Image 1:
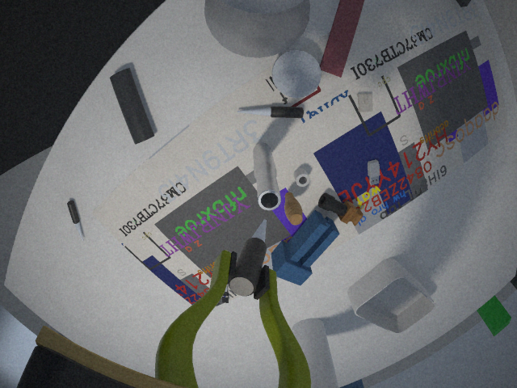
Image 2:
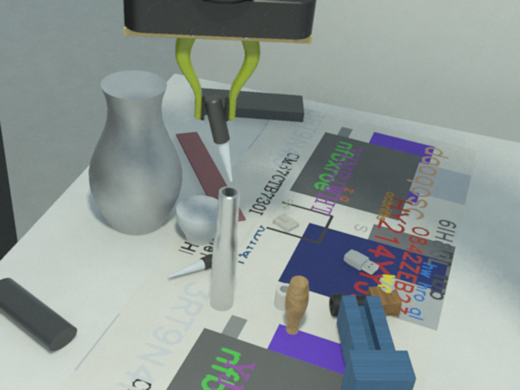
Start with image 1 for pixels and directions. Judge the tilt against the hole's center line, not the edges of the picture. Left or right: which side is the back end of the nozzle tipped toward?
Left
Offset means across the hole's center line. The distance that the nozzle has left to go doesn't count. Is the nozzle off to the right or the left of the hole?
It's off to the left.
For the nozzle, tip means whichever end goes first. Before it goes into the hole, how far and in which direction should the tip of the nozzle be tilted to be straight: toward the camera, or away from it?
10° toward the camera
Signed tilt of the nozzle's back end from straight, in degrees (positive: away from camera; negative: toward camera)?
-10°
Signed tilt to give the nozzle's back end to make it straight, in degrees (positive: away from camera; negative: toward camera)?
+10°
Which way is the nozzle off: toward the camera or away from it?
Away from the camera, 6.1 mm.
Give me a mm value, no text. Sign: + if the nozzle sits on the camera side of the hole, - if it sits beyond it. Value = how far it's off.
-6.1
